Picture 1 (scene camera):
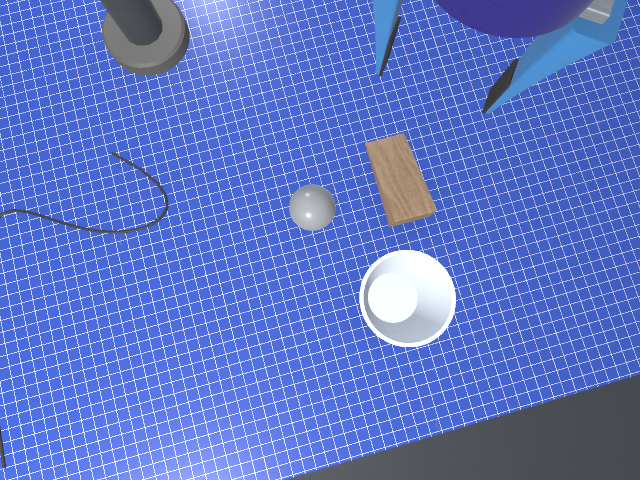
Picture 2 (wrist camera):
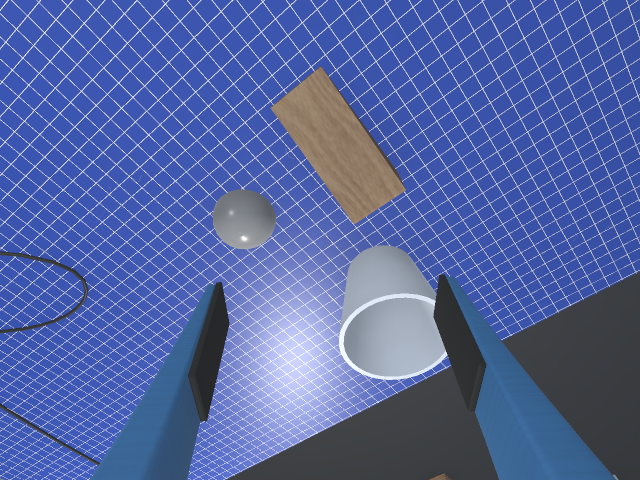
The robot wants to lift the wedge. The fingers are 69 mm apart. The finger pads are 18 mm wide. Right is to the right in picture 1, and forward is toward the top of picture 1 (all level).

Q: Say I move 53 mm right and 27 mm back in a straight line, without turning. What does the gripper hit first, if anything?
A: Nothing
